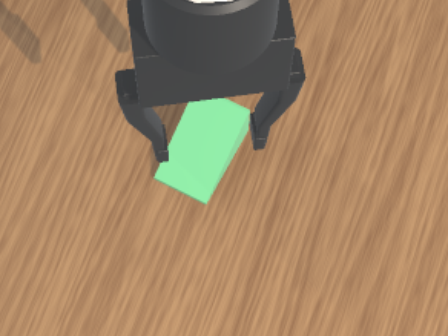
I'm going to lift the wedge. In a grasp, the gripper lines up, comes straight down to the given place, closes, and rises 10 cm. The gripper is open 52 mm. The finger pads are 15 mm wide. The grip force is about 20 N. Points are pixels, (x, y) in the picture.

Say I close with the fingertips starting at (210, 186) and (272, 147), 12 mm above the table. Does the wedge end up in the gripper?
No.
